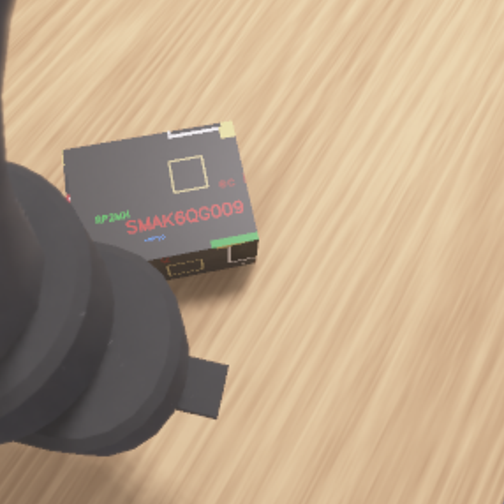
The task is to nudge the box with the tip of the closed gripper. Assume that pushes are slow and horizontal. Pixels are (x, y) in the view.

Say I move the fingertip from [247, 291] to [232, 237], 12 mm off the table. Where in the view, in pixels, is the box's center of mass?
[161, 207]

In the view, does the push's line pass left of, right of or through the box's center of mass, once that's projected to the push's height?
Right of it

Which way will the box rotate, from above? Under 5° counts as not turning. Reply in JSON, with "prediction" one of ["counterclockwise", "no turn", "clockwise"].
{"prediction": "counterclockwise"}
